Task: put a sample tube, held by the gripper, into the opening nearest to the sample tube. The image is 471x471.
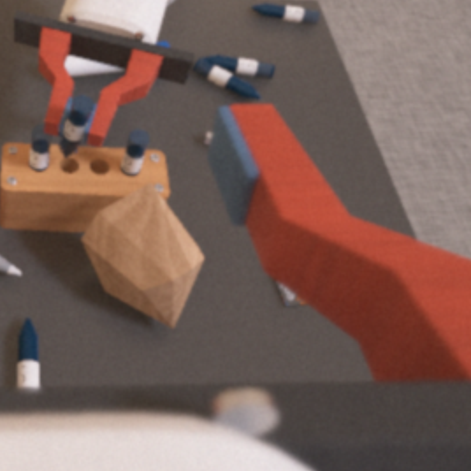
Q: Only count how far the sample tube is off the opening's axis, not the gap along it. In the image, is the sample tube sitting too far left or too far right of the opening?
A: Left
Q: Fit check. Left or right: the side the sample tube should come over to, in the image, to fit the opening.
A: Right
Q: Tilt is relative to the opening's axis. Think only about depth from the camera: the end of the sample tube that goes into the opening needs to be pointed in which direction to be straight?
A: Toward the camera
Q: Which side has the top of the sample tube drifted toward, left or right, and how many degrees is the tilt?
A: Right, 5.1°
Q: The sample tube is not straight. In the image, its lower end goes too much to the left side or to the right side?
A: left
